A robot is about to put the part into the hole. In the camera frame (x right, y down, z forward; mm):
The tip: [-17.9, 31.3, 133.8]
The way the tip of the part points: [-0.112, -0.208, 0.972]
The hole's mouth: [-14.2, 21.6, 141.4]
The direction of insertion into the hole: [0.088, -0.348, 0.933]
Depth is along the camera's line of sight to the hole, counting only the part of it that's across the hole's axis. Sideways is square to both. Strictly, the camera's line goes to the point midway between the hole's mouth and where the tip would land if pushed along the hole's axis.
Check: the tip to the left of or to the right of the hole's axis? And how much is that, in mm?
0.3 mm left
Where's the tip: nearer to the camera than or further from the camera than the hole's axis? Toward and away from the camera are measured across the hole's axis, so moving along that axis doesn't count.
further
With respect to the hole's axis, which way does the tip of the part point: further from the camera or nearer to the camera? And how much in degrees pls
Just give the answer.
12° further
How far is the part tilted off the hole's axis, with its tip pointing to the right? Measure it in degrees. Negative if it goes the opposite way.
-8
